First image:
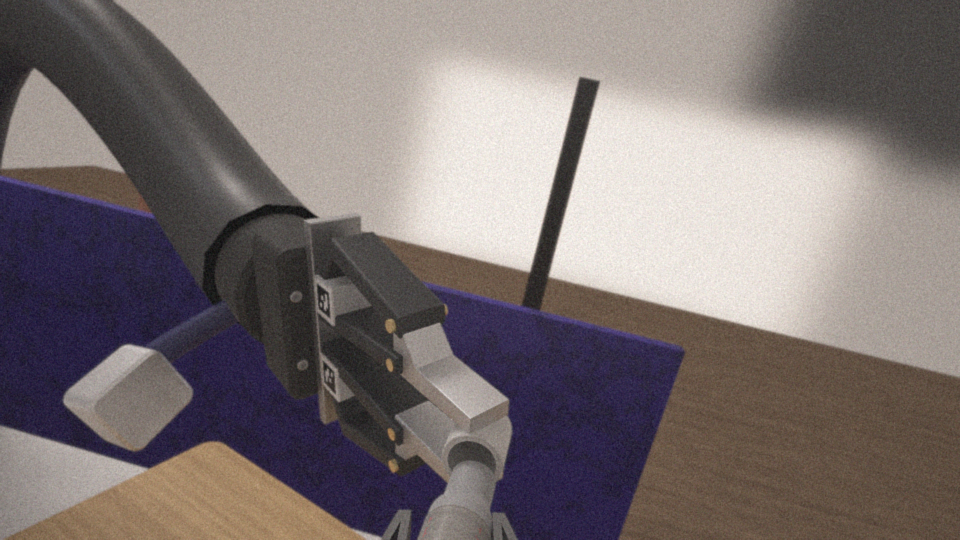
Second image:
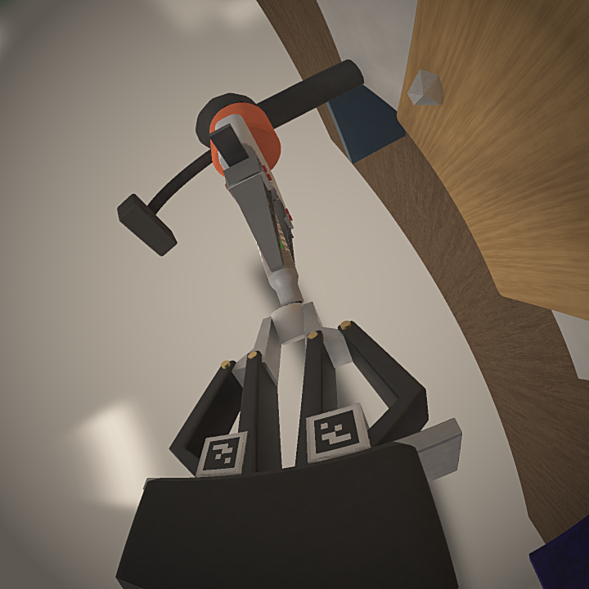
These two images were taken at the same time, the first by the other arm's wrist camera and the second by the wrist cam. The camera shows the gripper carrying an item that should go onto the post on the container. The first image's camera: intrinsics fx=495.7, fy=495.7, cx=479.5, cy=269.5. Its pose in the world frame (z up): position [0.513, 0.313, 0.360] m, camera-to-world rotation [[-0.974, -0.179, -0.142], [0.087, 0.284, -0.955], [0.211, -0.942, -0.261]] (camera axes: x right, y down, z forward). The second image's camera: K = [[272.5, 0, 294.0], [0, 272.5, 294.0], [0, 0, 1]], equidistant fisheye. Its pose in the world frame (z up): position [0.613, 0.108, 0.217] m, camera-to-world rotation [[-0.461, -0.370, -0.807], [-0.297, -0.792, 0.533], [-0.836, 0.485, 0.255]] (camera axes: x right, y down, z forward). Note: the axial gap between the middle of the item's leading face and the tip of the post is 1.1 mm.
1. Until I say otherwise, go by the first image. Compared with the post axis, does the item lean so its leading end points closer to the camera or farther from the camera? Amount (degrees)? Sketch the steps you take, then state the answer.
Leading end at (471, 462)
10 mm back along its center line: (478, 442)
If it were straight, that would be at (478, 441)
The difference has a component of 1.0 px farther from the camera
At about 2.54 px/mm, that's 1.0 / 2.54 = 0.4 mm
Its tail end leans asin(0.4 / 10) = 2° that way, so its leading end points closer to the camera
=> closer, 2 degrees
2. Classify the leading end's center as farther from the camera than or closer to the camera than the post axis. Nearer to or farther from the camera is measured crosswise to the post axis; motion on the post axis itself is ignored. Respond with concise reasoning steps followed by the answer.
The first image: leading end at (471, 462), post at (473, 478)
The second image: leading end at (285, 309), post at (293, 304)
Let g be the gap along the axis, d the offset away from the first image's camera, and s the offset to the right in the first image
s ≈ -2.0 mm
In the first image it looks 4.0 mm out along the axis: 0.68 g - 0.73 d - 0.01 s = 4.0
In the second image it looks 1.0 mm out along the axis: 0.97 g - 0.08 d + 0.22 s = 1.0
Solving: g = 1.1 mm, d = -4.4 mm
=> closer
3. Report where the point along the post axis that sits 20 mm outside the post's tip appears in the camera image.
(486, 436)
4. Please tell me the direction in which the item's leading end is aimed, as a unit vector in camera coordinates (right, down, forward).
[-0.20, 0.28, -0.94]
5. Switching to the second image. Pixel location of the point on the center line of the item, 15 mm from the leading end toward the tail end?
(295, 333)
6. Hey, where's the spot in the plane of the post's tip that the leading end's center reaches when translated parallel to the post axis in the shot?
(285, 307)
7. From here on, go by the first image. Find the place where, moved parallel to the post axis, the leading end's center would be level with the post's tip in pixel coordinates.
(470, 465)
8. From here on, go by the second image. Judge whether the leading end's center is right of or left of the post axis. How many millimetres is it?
left, 4.9 mm
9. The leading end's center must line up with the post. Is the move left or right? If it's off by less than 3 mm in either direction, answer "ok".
right
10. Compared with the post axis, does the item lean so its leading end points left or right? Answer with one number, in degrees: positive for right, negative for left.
-2
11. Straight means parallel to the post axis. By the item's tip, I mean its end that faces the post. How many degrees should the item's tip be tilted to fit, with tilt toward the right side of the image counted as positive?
2°
